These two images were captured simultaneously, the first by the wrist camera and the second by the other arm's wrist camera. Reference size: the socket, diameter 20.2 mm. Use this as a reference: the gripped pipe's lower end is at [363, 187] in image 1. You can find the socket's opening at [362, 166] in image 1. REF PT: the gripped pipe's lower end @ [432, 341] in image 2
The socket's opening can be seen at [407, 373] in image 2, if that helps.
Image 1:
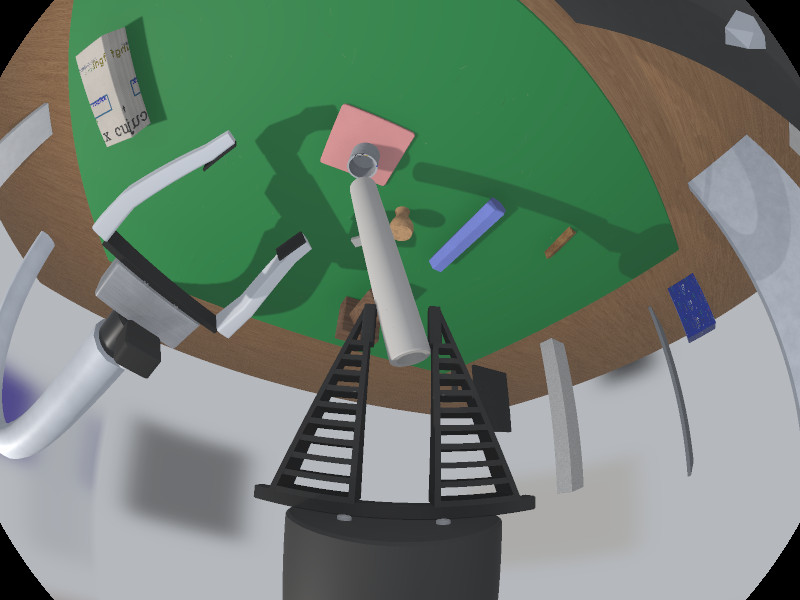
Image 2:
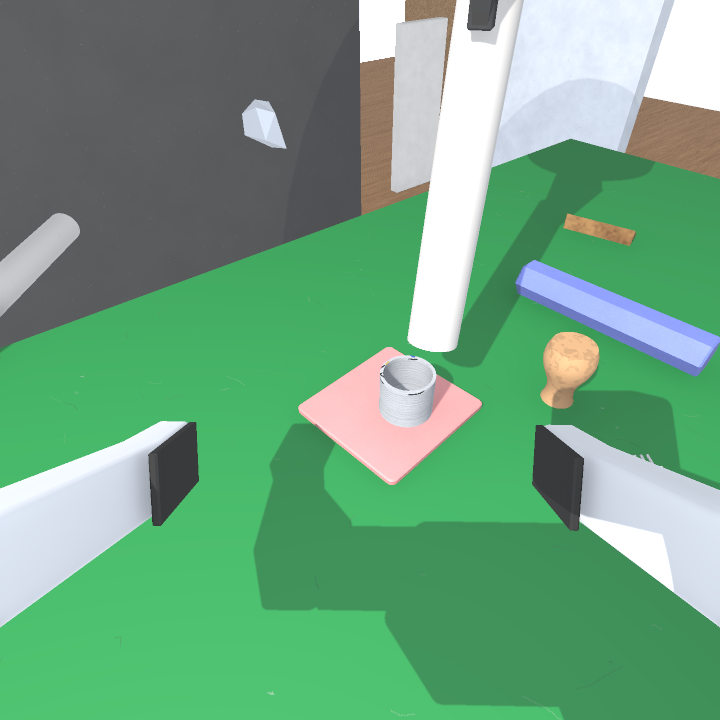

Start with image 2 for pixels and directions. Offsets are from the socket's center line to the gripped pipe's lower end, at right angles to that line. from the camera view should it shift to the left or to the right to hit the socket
to the left
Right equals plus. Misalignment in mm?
8 mm
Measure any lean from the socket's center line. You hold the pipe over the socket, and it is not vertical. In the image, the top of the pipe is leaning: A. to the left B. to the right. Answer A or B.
B
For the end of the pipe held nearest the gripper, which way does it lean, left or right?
right
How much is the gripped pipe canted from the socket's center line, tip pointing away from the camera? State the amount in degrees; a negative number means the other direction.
-16
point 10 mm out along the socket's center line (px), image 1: [360, 173]
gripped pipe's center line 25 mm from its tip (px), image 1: [368, 208]
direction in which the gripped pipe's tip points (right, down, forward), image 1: [-0.24, -0.82, 0.52]
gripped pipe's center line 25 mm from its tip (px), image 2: [442, 278]
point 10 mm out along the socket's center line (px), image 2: [409, 354]
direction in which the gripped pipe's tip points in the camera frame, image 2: [-0.09, 0.90, 0.43]
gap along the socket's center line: 17 mm
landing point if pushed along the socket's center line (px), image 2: [428, 373]
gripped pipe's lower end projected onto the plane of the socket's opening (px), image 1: [365, 175]
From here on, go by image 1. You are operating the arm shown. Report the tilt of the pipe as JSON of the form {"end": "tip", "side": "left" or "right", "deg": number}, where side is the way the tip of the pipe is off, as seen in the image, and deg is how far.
{"end": "tip", "side": "left", "deg": 16}
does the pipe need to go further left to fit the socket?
yes
